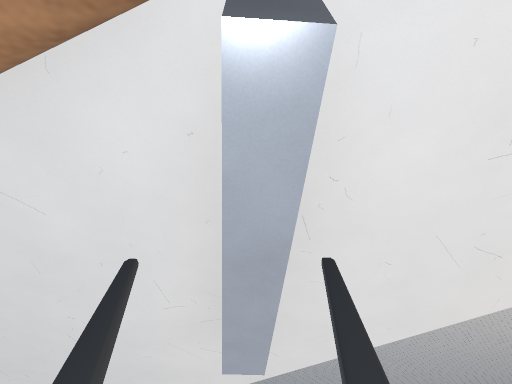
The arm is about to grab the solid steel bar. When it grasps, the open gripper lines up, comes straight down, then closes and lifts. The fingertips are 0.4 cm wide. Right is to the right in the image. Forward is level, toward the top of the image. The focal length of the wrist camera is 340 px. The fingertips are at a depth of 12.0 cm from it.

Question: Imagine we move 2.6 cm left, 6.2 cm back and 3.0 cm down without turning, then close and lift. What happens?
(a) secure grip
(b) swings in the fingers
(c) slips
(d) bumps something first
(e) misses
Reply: d

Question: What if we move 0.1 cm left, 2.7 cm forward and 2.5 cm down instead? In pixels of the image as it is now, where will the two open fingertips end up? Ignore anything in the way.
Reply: (137, 158) and (318, 157)

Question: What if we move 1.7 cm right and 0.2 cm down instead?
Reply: (186, 257) and (368, 256)

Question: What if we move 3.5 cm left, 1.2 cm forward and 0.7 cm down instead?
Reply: (33, 224) and (221, 223)

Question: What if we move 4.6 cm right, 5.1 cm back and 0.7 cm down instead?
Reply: (264, 315) and (403, 314)
